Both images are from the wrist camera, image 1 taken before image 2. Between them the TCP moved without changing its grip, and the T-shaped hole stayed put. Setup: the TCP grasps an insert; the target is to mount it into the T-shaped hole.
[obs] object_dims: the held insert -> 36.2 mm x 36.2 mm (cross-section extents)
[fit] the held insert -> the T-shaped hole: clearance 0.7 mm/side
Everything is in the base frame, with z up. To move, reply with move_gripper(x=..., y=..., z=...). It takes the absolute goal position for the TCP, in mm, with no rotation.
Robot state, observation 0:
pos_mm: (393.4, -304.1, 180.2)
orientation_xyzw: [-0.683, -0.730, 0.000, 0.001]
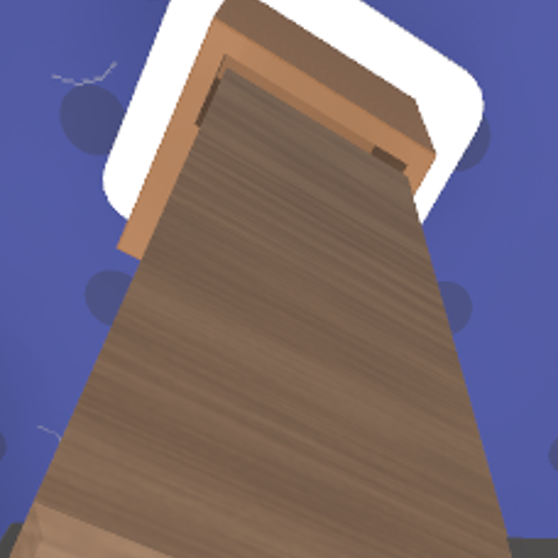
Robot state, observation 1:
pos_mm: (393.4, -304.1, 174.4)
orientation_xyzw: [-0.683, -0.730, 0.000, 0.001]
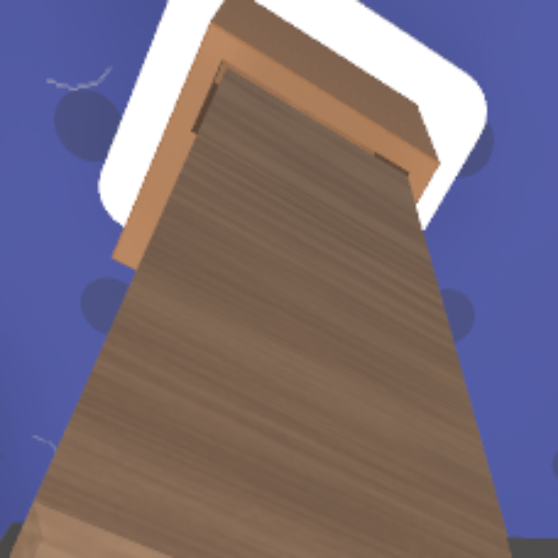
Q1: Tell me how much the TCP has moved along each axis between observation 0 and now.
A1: (0.0, 0.0, -5.8)

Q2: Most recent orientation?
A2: [-0.683, -0.730, 0.000, 0.001]

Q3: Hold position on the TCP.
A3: move_gripper(x=393.4, y=-304.1, z=174.4)
